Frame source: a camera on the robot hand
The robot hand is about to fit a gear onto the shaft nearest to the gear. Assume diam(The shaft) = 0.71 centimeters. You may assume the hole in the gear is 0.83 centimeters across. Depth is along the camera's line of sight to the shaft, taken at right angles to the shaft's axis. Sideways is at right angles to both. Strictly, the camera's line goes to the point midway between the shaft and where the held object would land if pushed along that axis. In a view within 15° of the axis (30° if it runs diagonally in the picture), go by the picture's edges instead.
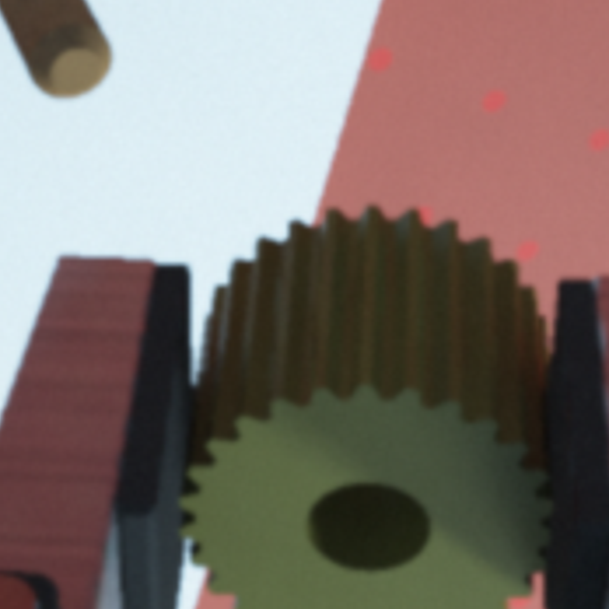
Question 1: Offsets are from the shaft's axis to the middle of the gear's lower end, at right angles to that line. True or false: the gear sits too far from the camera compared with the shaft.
True

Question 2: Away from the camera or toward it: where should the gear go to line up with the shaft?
Toward it

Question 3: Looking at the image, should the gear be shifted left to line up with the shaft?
Yes

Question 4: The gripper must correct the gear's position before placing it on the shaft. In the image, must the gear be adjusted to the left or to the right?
To the left

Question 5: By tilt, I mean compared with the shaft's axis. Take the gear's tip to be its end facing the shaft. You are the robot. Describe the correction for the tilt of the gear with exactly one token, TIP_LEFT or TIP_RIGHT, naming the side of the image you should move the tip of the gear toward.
TIP_LEFT

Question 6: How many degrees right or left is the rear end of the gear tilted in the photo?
22° left.
